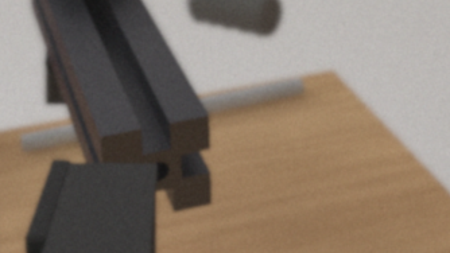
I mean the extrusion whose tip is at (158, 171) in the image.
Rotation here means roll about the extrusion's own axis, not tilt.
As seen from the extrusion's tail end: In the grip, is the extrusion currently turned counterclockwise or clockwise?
Clockwise
